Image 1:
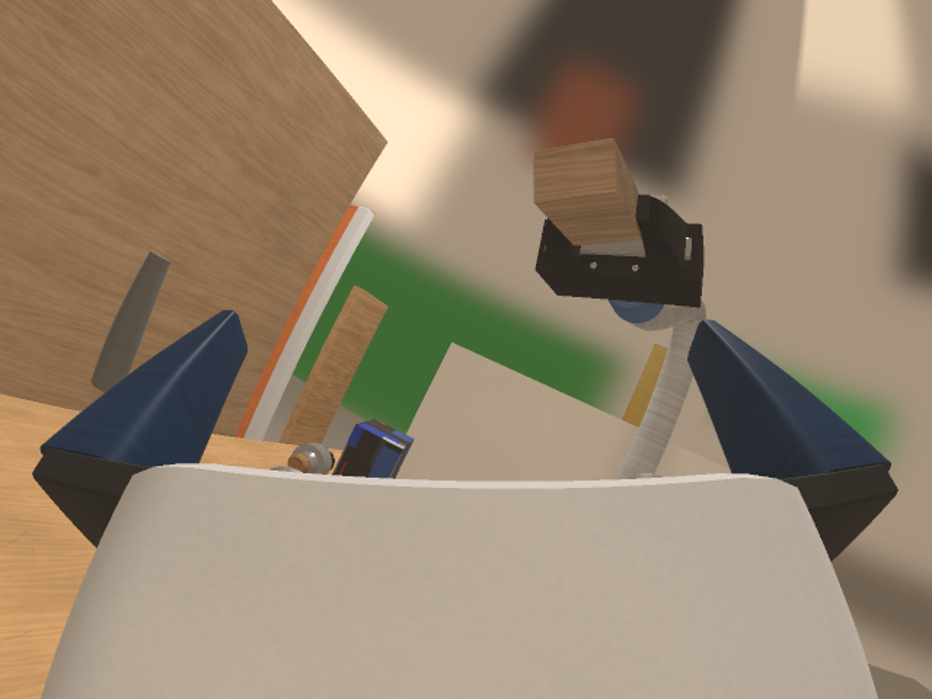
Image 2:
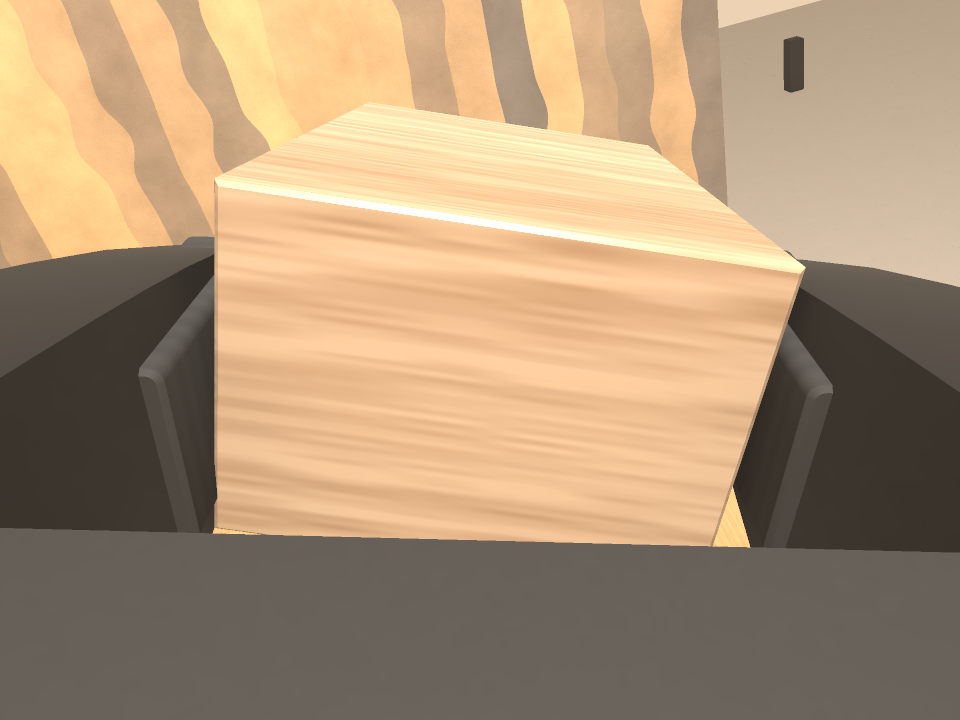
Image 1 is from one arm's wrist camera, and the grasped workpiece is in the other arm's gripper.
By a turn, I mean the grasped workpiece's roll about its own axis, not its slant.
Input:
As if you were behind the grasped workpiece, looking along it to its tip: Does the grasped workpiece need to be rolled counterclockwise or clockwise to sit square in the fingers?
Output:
counterclockwise
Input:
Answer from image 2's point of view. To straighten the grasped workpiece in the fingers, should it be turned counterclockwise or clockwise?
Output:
counterclockwise
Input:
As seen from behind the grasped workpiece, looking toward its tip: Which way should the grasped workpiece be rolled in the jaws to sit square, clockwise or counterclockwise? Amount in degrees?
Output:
counterclockwise, 7 degrees
